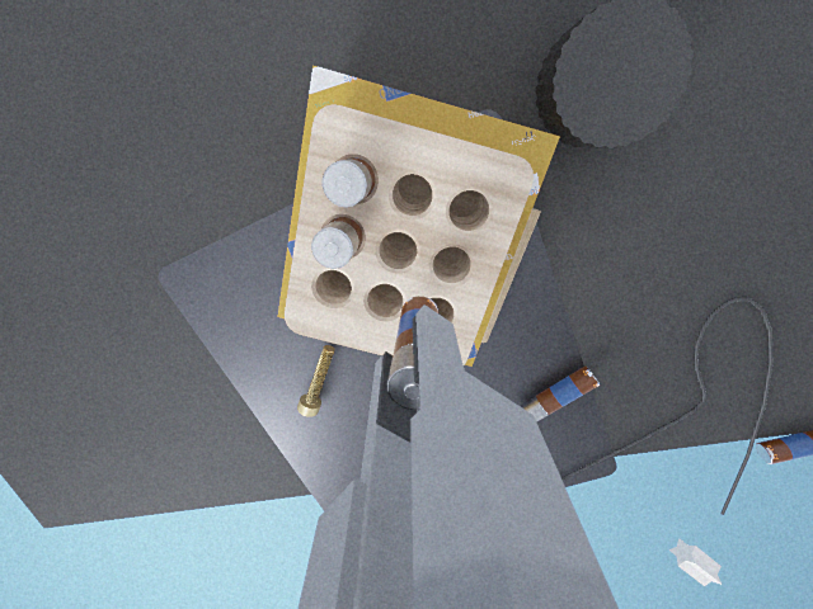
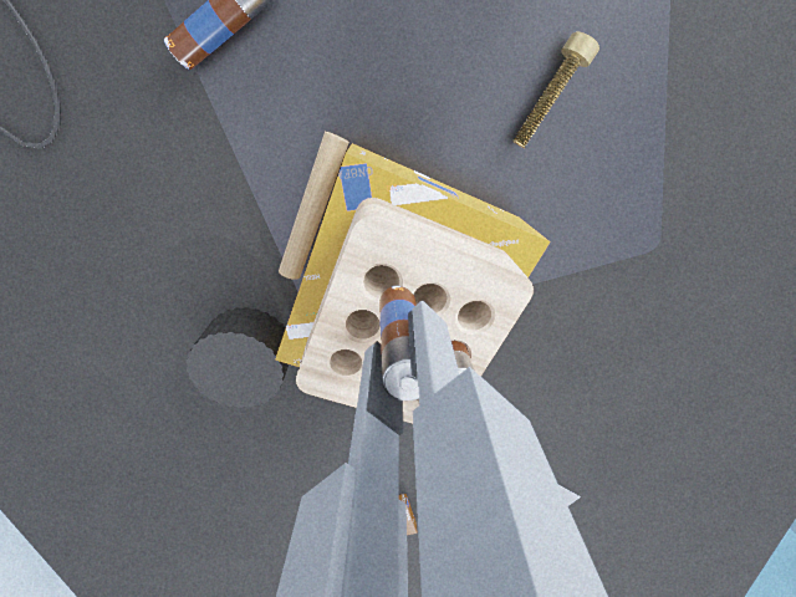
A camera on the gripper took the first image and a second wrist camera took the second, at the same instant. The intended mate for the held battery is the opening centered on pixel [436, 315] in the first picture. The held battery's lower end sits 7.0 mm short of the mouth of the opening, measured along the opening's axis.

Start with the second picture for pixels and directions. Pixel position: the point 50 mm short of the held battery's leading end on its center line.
[408, 381]
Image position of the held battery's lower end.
[397, 302]
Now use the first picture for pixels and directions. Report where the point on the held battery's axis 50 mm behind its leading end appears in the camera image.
[413, 389]
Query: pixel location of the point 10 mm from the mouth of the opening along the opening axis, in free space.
[436, 325]
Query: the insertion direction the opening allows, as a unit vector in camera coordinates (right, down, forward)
[0.05, -0.38, 0.92]
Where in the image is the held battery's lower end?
[419, 312]
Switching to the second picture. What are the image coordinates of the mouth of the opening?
[381, 283]
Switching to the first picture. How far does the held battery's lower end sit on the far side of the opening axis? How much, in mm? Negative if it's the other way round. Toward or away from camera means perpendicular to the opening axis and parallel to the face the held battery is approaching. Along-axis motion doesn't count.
-4.3
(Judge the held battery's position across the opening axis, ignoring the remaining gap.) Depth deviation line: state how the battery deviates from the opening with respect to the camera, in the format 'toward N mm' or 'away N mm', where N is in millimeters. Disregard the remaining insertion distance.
toward 4.3 mm
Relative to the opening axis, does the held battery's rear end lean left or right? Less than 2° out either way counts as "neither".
neither
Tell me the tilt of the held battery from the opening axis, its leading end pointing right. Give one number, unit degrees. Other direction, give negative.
1
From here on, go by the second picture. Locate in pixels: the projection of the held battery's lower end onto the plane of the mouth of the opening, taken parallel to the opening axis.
[396, 294]
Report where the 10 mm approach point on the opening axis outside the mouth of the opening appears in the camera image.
[381, 294]
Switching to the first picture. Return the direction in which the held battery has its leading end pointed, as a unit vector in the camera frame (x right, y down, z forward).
[0.07, -0.40, 0.91]
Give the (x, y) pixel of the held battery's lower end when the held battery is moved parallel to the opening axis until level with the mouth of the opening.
[420, 305]
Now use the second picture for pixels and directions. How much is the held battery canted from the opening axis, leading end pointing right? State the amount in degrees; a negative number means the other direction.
-1
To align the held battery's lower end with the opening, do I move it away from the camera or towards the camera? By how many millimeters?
towards, 5.4 mm
